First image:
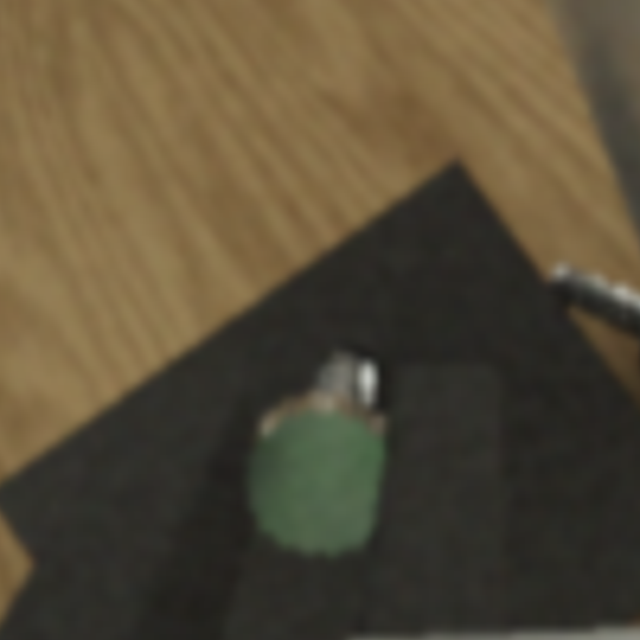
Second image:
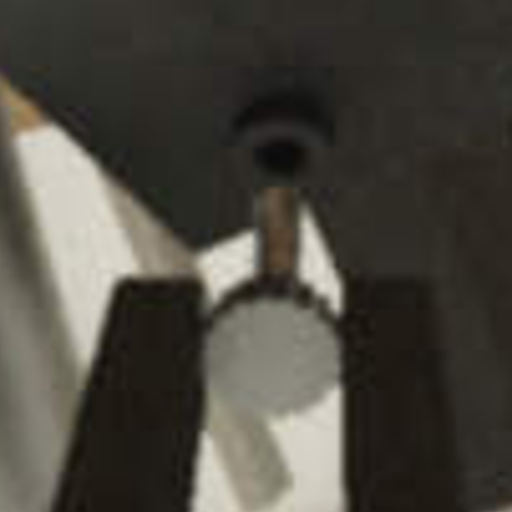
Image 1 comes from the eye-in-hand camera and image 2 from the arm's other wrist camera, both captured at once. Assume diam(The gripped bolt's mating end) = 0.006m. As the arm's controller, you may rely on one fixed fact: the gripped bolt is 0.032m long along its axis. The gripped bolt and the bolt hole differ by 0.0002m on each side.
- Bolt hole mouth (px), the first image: [352, 379]
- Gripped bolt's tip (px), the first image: [346, 378]
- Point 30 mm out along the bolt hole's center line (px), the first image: [331, 370]
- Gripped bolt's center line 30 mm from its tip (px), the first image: [323, 475]
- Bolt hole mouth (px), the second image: [282, 159]
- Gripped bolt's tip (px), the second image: [280, 206]
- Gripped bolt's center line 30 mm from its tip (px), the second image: [272, 350]
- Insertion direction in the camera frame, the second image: [0.03, -0.62, 0.78]
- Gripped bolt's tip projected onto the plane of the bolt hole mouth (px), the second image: [282, 159]
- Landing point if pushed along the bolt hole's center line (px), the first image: [351, 380]
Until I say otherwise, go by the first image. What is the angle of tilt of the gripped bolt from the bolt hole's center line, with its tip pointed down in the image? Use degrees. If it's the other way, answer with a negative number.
-19
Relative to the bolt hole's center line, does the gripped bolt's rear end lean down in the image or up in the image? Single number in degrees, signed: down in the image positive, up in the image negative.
19
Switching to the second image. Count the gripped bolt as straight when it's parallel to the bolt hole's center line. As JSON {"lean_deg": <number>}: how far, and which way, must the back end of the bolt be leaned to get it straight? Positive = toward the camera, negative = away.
{"lean_deg": -19}
